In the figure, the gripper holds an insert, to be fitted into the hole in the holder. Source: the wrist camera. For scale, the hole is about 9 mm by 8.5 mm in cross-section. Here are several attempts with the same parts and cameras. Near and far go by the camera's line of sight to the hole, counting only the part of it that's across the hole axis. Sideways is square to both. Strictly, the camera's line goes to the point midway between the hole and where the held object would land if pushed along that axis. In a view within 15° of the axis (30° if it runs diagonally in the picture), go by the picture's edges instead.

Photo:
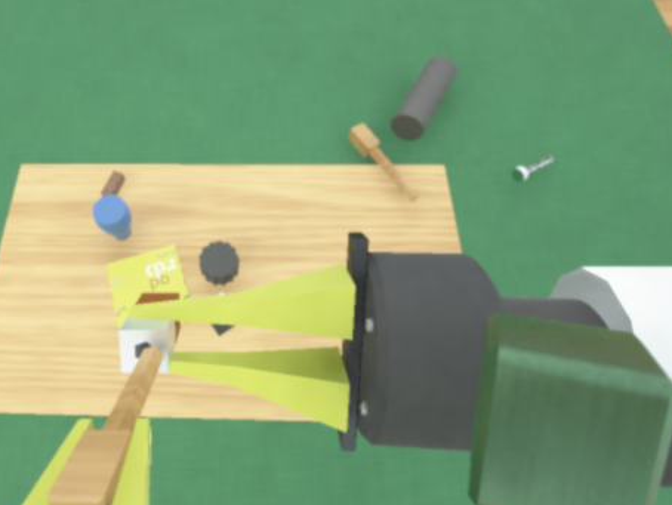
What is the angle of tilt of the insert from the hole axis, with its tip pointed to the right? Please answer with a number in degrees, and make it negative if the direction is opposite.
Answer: 2
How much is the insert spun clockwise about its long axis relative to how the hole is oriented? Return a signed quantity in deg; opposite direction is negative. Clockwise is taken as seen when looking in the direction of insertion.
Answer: 0

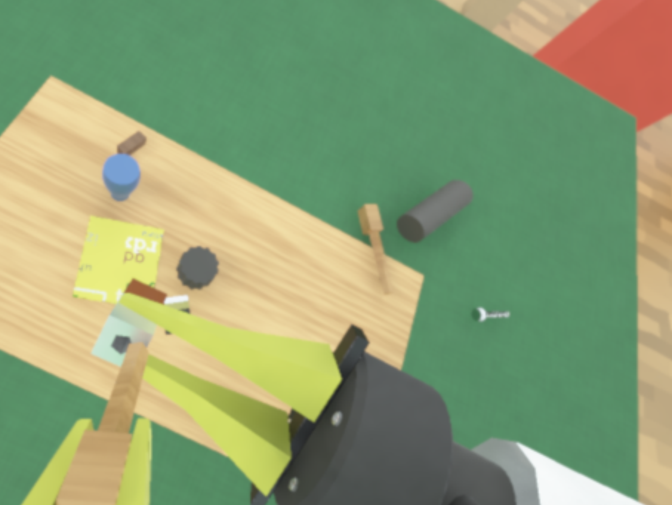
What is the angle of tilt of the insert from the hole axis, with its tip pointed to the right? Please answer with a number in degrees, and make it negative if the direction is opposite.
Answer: -2
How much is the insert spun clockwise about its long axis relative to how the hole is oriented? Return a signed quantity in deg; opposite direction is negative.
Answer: -19

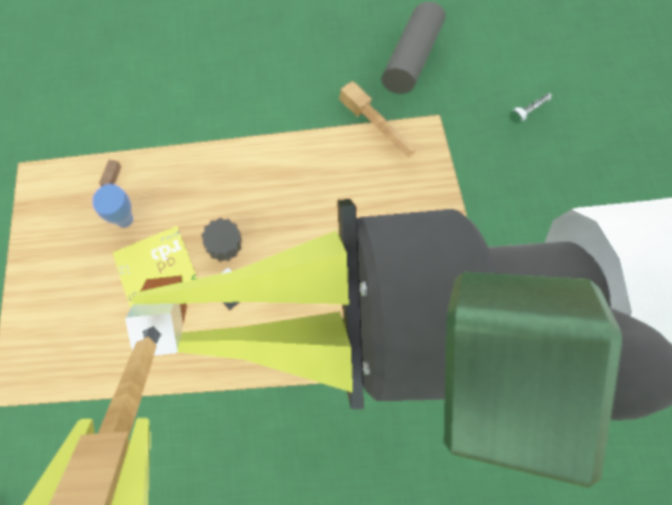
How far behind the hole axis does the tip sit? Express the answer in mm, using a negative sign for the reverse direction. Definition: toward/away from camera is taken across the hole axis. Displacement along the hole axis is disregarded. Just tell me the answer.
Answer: -1.3
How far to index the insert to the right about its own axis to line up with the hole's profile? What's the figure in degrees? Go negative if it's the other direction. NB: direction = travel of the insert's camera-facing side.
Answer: -3

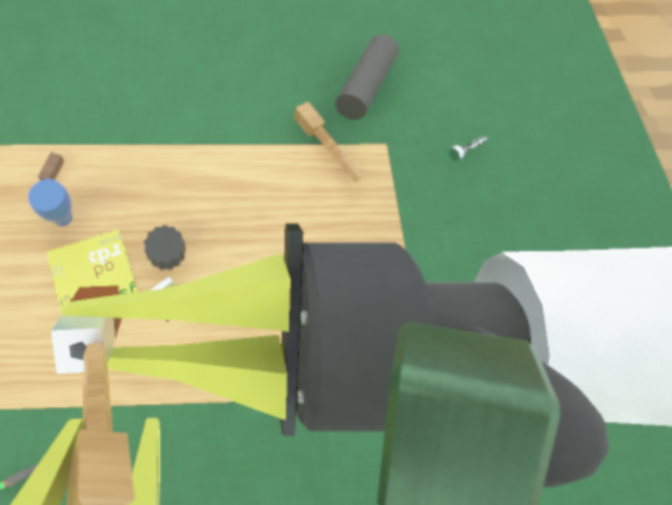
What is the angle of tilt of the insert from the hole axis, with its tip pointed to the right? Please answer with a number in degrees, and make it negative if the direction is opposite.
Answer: -10
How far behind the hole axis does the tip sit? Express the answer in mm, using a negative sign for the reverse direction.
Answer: -2.8
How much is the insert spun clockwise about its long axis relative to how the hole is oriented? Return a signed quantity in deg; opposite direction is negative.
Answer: 20

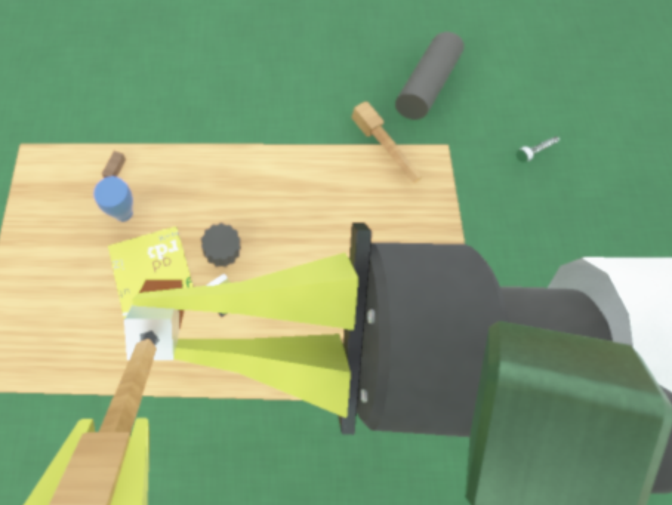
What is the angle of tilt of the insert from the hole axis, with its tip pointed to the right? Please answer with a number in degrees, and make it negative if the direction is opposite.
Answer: 0
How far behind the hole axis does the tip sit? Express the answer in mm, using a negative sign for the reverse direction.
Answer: 0.0
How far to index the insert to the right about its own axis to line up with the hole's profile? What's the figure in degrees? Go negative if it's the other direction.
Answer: 0

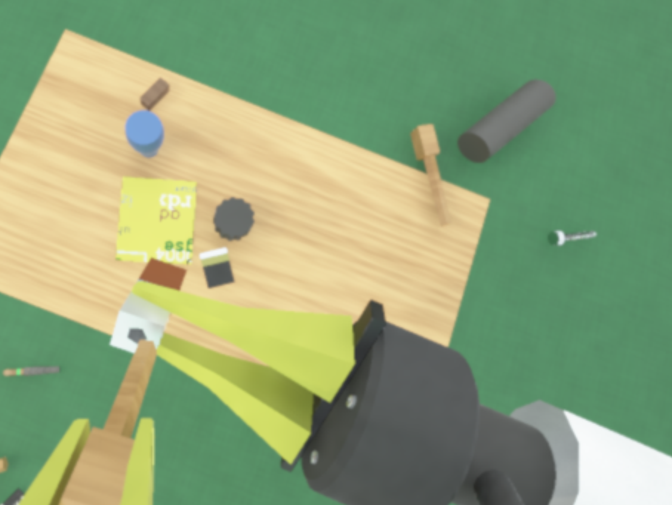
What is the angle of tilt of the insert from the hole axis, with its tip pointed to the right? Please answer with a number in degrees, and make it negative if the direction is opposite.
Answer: -2
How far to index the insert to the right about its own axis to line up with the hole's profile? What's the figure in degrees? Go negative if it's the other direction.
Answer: -2

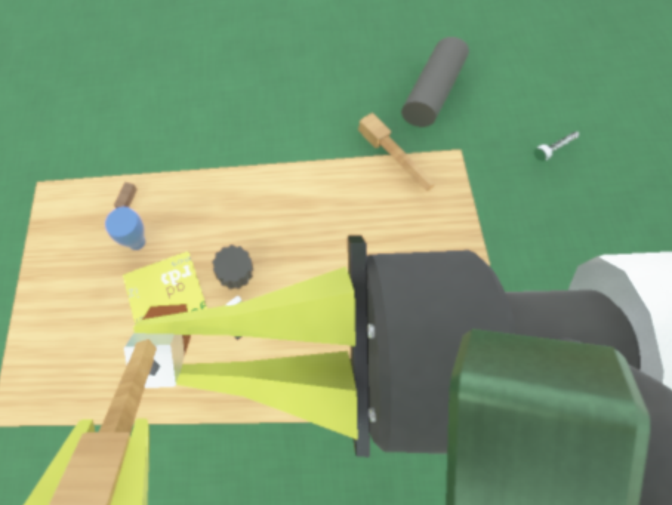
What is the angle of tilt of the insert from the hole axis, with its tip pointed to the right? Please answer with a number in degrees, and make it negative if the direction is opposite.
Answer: -4
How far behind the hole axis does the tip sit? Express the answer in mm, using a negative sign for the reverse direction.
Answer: -8.9
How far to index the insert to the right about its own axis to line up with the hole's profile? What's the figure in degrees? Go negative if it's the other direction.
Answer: -5

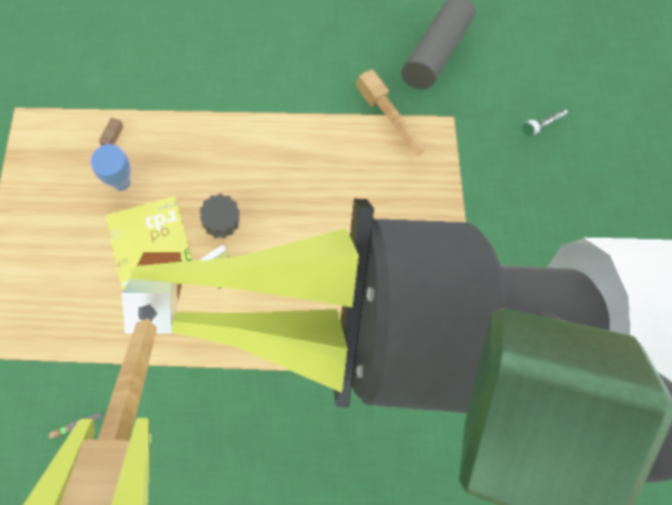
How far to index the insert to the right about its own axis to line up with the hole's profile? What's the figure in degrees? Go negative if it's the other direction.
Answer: -1
